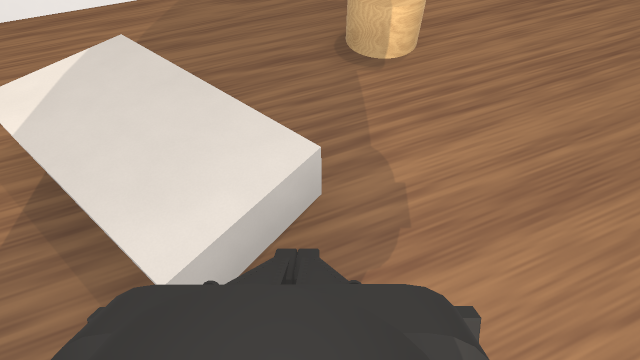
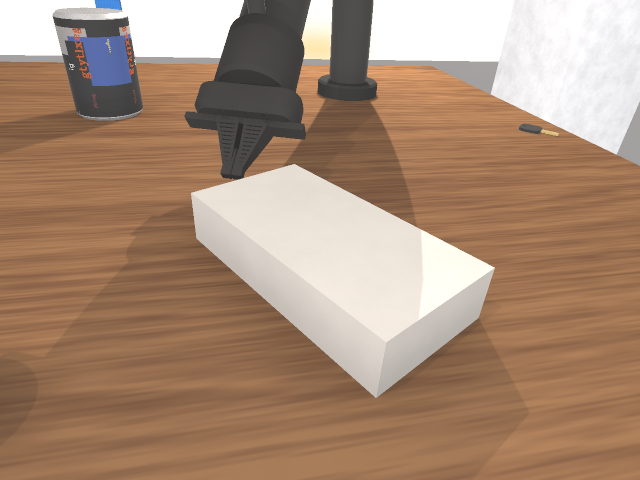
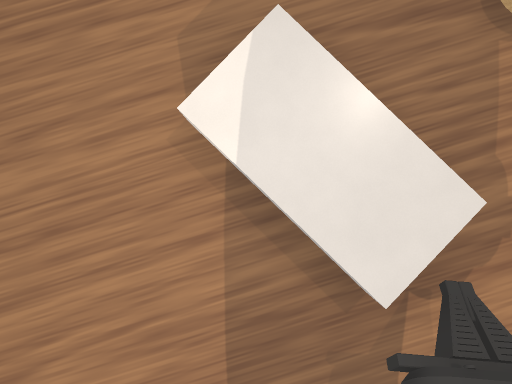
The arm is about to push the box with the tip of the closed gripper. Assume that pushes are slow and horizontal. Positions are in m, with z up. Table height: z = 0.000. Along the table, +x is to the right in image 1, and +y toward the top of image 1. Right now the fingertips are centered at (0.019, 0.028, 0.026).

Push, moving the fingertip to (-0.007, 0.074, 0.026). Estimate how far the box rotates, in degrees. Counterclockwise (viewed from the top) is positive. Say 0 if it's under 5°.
7
